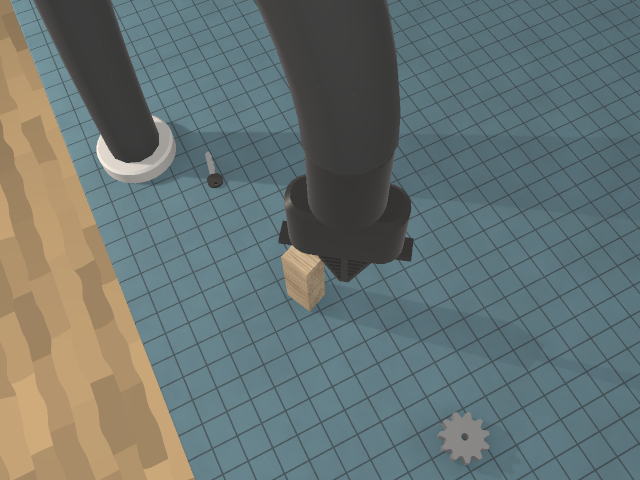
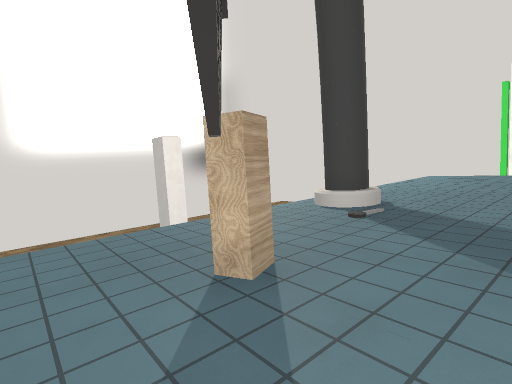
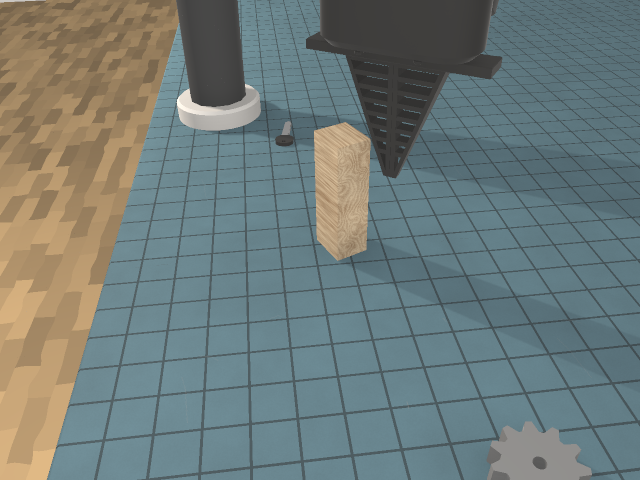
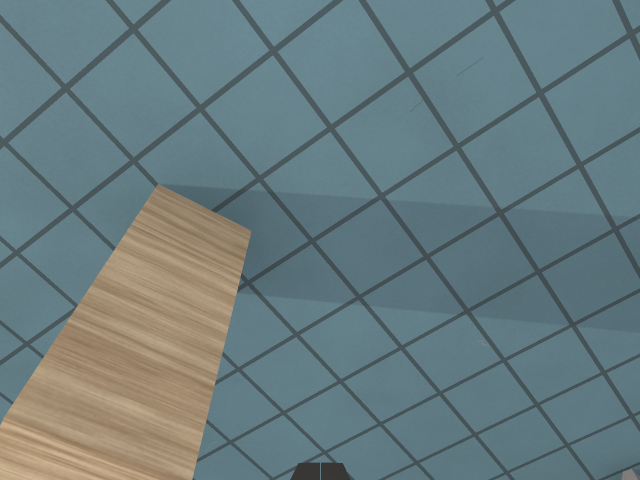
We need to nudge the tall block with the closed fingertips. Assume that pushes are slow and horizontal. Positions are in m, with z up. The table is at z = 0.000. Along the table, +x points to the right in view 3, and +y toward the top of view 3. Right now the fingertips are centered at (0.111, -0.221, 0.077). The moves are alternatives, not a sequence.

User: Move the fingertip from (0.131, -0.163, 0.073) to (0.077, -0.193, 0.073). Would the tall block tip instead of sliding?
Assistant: Yes

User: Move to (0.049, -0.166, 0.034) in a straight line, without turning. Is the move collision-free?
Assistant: No

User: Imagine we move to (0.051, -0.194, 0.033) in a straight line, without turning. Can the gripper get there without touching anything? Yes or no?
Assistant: No
